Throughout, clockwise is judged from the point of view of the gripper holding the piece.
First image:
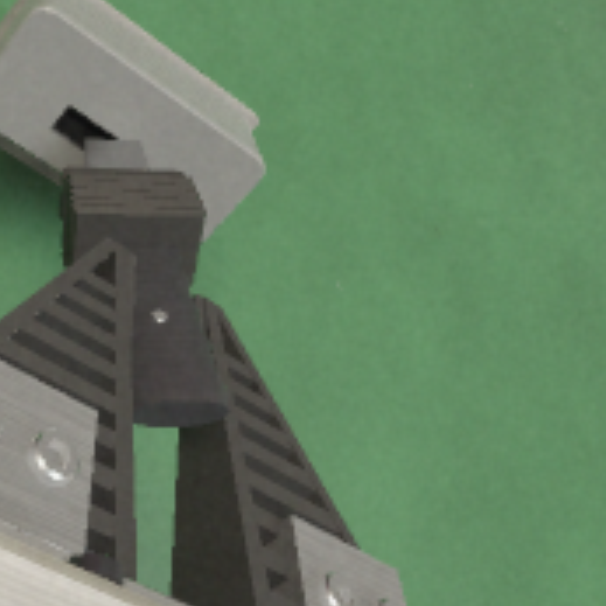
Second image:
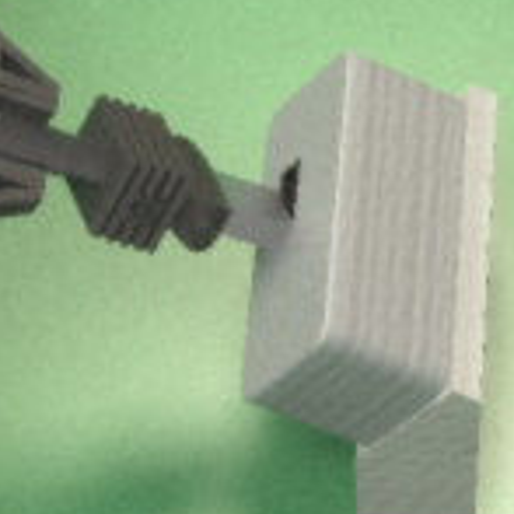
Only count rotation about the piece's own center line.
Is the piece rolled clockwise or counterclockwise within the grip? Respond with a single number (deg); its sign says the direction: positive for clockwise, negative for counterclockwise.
-31
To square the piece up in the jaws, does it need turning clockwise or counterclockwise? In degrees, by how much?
31 degrees clockwise
